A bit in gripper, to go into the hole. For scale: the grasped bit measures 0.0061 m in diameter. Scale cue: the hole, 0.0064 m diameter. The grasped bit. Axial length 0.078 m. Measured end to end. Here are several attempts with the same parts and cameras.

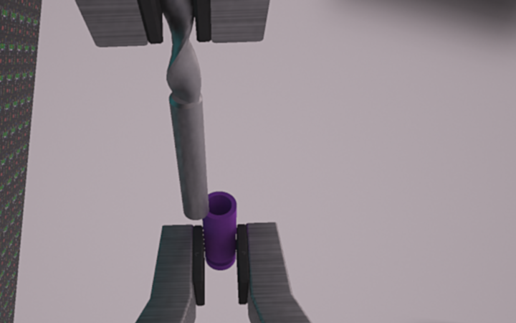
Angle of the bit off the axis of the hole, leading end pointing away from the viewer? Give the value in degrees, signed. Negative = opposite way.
0
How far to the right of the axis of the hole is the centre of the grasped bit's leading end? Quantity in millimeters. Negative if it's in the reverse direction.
-5.6
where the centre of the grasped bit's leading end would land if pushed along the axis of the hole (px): (196, 214)

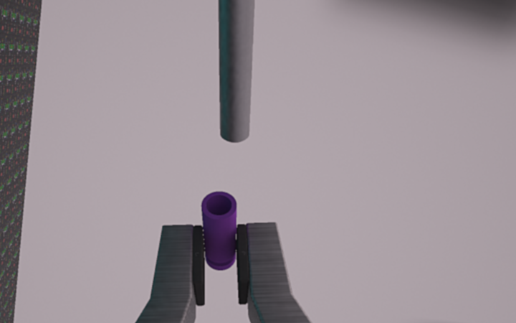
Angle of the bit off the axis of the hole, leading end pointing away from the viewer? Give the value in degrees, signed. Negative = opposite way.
-8
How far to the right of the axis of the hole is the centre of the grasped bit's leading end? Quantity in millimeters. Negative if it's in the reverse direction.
3.6
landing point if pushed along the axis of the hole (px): (233, 203)

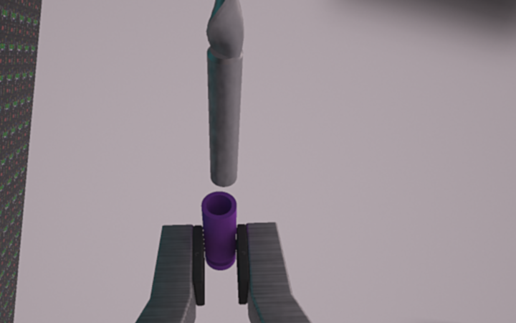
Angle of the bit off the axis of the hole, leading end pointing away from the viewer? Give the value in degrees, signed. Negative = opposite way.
3
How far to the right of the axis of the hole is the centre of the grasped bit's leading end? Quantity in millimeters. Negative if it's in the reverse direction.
1.2
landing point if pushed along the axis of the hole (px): (224, 205)

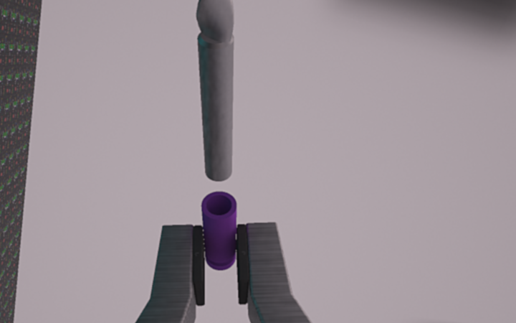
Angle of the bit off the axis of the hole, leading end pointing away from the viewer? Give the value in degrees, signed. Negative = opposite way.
1
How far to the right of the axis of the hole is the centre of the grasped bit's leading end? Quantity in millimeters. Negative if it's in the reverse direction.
0.1
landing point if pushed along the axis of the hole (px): (219, 205)

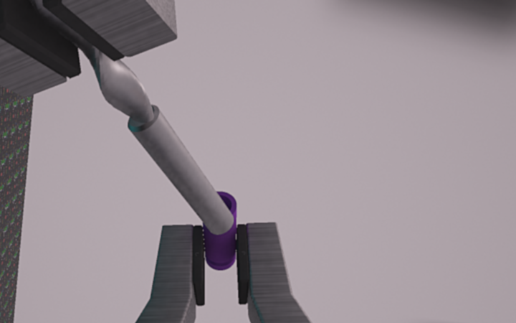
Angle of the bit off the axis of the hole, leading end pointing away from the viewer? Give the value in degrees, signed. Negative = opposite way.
1
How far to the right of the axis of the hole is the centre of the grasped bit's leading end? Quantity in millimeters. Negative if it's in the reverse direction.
0.6
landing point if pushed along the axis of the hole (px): (222, 239)

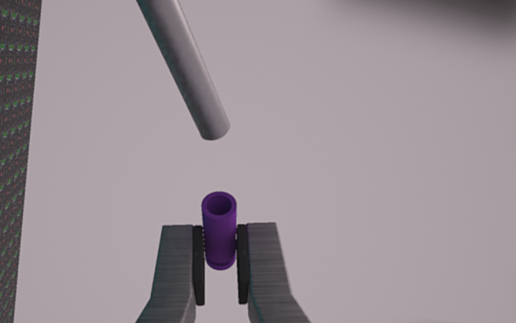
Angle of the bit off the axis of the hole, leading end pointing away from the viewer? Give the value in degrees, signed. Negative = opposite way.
-8
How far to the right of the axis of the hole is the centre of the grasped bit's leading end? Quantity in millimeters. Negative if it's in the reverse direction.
-0.1
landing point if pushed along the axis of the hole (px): (219, 216)

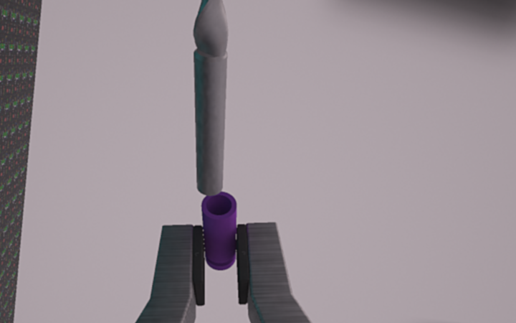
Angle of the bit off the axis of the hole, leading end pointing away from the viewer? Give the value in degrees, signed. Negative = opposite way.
-5
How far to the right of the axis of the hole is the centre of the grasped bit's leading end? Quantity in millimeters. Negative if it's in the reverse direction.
-2.1
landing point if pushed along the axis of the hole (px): (210, 205)

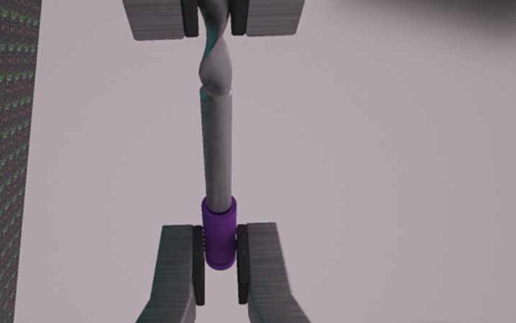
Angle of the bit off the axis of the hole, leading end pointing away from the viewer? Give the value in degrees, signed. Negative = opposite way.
0
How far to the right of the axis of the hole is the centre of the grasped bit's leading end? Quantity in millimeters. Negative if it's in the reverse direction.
0.0
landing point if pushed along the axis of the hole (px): (219, 205)
